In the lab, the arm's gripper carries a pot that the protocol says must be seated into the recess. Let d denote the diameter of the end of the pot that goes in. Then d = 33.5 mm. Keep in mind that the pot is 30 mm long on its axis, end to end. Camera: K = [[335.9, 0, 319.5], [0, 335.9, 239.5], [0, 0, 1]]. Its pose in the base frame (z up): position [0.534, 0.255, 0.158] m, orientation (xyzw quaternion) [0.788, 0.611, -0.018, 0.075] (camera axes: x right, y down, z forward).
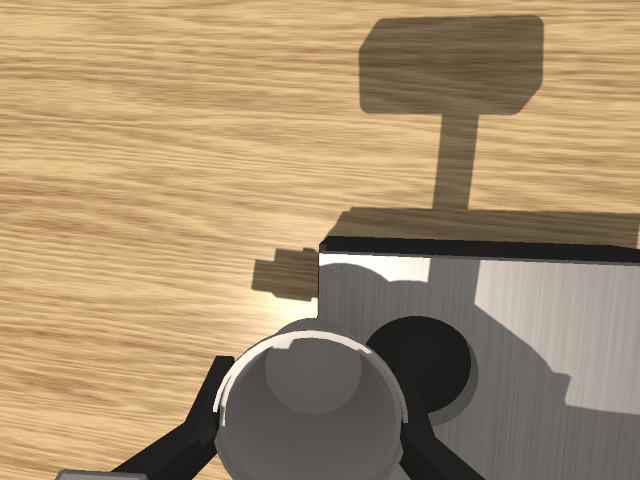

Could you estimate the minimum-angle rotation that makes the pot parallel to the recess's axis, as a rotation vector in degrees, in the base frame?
[6, -2, 0]
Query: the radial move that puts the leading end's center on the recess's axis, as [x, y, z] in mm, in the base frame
[10.6, 32.4, 0.0]
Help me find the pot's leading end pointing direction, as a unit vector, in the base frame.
[-0.03, -0.11, -0.99]
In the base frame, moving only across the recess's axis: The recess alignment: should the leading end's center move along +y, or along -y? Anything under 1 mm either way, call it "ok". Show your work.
Move right ≈ 33.9 mm, along [0.22, 0.98, 0.00]
Move to the far side ≈ 3.3 mm, along [0.98, -0.22, 0.00]
y: 33.9 × 0.98 + 3.3 × -0.22 = 32.5 mm
Final answer: +y
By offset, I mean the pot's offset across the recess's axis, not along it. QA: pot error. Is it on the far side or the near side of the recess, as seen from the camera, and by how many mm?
Near side, 3.3 mm
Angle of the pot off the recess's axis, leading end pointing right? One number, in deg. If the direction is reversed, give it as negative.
-6
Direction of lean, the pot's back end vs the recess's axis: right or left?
right
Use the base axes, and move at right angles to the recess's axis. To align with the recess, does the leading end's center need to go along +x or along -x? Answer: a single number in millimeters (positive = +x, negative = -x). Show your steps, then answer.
Move right ≈ 33.9 mm, along [0.22, 0.98, 0.00]
Move to the far side ≈ 3.3 mm, along [0.98, -0.22, 0.00]
x: 33.9 × 0.22 + 3.3 × 0.98 = 10.7 mm
Final answer: 10.7
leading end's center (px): (313, 367)
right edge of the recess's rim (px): (478, 374)
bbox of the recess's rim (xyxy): [358, 316, 478, 428]
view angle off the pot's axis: 26°
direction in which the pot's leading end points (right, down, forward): [0.01, -0.09, 1.00]
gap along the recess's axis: 4.3 mm
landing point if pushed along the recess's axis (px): (315, 361)
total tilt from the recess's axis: 6°
